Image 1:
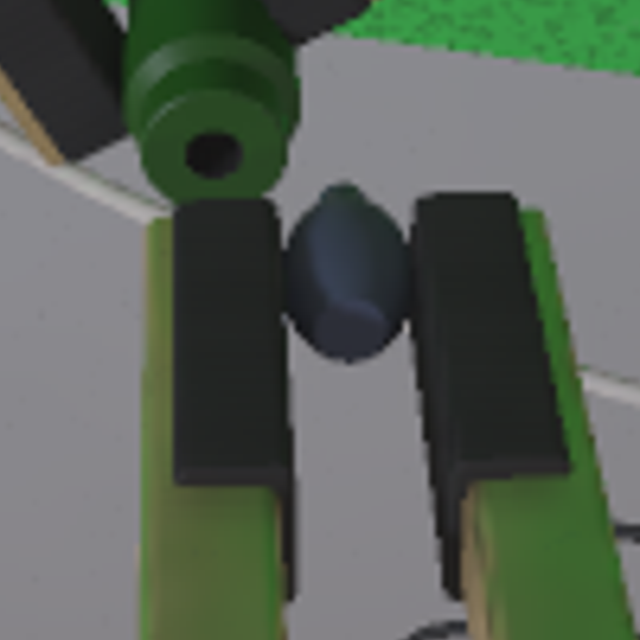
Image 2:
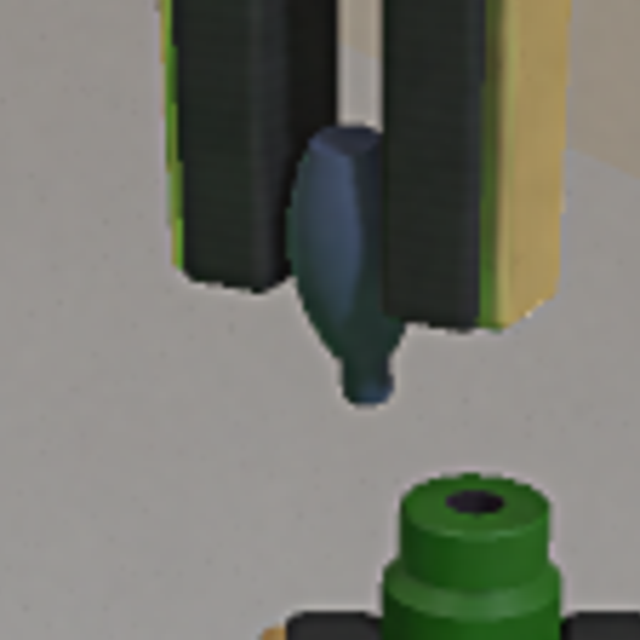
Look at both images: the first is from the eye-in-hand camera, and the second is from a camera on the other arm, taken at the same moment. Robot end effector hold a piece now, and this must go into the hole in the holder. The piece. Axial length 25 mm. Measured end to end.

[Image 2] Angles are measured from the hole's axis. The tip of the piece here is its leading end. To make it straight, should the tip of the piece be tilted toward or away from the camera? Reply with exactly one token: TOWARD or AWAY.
TOWARD
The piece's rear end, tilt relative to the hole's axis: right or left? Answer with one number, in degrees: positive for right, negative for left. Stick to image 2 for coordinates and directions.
-4
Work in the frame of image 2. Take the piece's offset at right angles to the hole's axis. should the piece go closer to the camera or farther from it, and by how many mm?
closer to the camera, 6 mm
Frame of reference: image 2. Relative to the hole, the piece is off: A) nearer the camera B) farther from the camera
B
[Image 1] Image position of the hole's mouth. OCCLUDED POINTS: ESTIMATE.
(214, 155)
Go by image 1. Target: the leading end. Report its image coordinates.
(342, 206)
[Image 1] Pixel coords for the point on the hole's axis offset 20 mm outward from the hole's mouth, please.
(217, 287)
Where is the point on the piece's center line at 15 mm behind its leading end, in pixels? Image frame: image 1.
(347, 277)
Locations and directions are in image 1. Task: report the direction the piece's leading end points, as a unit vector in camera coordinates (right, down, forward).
[0.01, -0.45, 0.89]
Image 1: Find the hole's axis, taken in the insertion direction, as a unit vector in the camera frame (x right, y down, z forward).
[-0.03, -0.64, 0.77]
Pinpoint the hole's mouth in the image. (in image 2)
(475, 502)
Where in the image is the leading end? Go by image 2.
(368, 393)
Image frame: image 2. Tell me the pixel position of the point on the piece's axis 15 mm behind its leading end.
(355, 247)
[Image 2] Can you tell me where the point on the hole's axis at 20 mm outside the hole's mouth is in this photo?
(482, 291)
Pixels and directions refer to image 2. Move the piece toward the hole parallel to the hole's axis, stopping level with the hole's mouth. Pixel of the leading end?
(367, 476)
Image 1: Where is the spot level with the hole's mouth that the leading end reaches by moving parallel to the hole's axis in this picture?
(337, 153)
